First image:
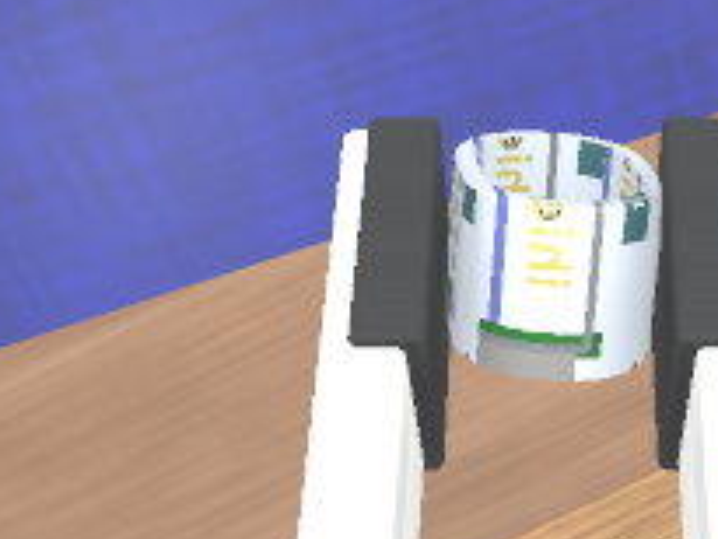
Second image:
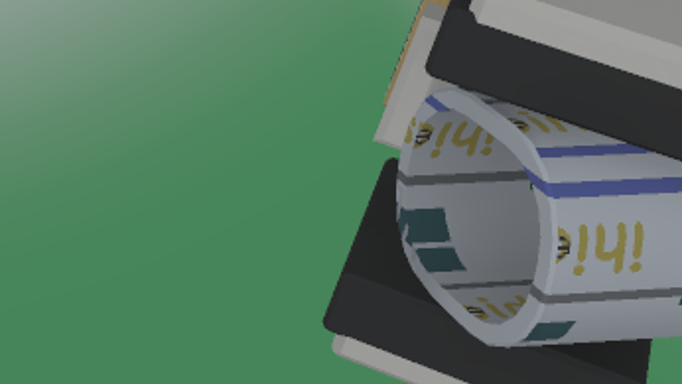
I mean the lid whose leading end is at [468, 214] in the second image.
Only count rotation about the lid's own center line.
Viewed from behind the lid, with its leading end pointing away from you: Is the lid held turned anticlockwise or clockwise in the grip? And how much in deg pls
10 degrees clockwise

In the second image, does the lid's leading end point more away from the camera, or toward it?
toward

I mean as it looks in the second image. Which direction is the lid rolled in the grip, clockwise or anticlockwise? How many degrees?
10 degrees anticlockwise

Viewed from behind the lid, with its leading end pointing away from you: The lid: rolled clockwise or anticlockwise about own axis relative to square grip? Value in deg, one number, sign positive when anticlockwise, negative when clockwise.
-10
